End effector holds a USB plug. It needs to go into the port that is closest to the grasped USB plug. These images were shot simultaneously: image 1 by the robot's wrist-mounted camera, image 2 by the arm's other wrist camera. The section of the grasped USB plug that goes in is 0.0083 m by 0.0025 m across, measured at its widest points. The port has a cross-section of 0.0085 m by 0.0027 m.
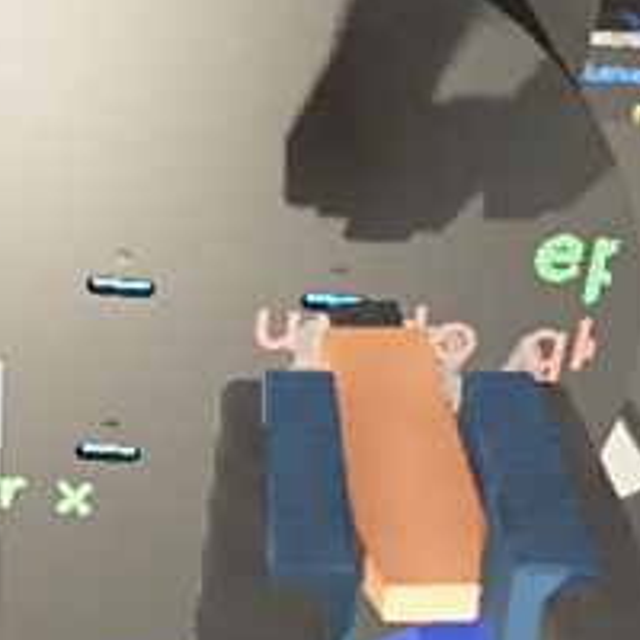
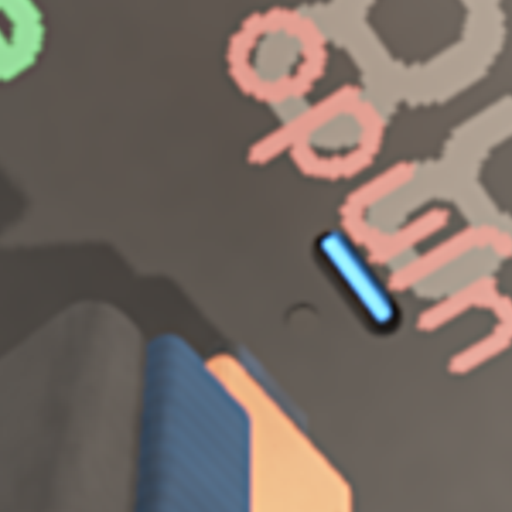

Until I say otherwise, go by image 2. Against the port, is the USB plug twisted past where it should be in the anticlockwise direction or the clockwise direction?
anticlockwise
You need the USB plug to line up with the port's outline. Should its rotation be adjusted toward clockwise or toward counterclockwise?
It should be adjusted toward clockwise.
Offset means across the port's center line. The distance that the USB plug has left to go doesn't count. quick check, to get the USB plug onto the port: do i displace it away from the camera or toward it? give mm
toward the camera, 1.9 mm
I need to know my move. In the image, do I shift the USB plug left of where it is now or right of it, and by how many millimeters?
Right of it, 6.5 mm
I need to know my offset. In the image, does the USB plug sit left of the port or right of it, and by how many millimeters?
Left of it, 6.5 mm
